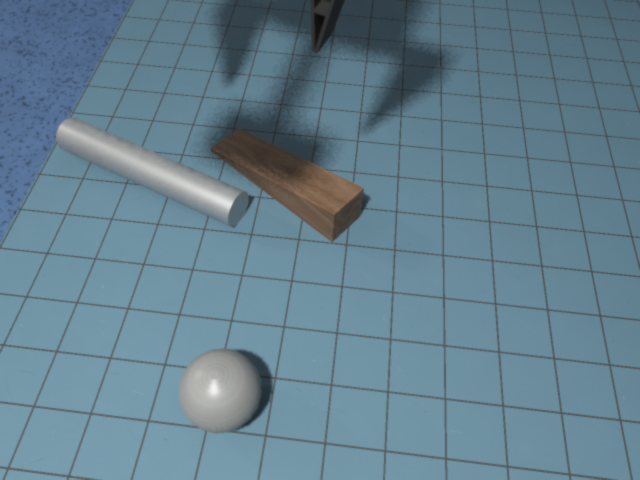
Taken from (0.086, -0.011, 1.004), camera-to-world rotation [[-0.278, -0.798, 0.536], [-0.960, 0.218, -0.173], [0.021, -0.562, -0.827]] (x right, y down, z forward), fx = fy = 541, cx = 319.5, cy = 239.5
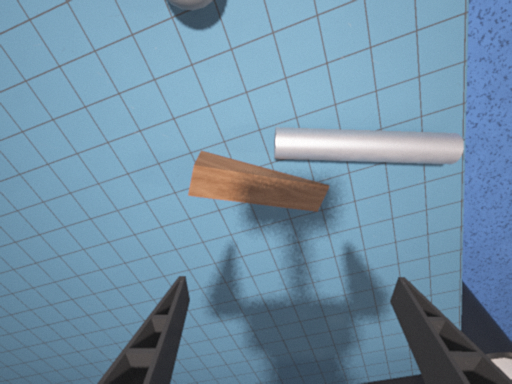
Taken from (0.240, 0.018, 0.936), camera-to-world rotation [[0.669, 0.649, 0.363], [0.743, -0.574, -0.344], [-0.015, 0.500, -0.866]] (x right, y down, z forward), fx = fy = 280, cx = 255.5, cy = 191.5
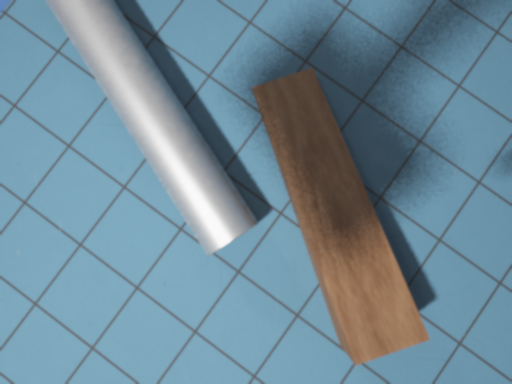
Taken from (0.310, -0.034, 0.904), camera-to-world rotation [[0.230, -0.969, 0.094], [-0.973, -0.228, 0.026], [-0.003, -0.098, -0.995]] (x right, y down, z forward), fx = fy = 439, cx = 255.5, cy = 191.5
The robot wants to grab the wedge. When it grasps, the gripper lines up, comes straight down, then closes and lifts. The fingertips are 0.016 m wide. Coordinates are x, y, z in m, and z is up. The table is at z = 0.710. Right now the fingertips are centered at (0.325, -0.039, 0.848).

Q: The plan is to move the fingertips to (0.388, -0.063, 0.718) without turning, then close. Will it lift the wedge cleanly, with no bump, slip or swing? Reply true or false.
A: false
